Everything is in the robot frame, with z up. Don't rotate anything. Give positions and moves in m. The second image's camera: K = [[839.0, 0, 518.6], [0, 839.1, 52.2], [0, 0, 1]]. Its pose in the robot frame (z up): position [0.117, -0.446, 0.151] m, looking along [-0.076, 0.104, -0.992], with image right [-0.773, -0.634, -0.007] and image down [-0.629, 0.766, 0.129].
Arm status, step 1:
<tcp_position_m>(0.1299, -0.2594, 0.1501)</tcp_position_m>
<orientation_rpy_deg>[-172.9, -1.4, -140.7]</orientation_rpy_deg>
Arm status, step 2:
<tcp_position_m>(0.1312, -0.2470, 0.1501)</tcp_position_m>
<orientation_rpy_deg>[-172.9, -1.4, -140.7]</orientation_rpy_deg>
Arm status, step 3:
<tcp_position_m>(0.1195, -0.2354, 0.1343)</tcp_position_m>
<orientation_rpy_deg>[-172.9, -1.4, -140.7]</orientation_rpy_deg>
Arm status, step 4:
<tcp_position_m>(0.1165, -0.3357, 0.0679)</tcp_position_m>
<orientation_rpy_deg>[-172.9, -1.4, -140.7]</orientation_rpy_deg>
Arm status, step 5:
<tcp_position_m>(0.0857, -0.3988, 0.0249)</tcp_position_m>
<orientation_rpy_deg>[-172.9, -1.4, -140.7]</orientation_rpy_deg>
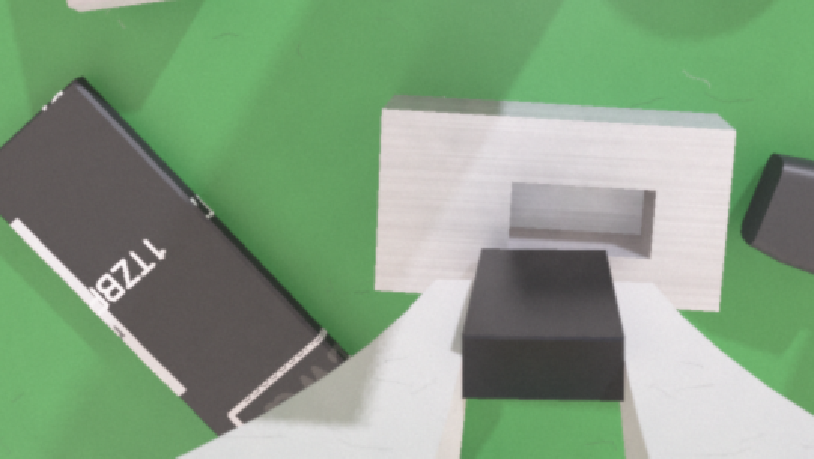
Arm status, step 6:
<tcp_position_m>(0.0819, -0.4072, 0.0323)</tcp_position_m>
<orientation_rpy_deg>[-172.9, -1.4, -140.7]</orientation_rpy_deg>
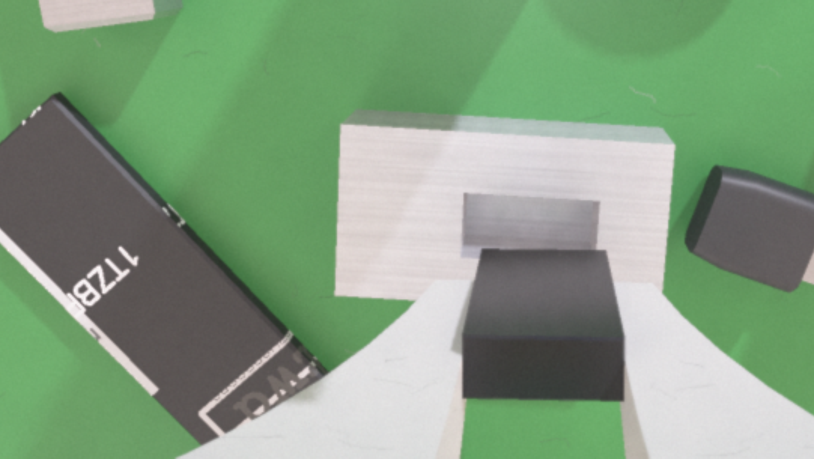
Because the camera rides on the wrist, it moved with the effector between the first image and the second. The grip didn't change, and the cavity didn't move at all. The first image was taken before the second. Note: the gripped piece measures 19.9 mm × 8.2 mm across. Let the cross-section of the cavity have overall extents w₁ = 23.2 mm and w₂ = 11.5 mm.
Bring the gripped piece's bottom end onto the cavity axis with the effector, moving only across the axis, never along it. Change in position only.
(0.0043, -0.0018, 0.0000)
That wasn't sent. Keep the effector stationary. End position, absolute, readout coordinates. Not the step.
(0.0819, -0.4072, 0.0323)
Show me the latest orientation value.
[-172.9, -1.4, -140.7]
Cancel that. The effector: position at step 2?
(0.1312, -0.2470, 0.1501)
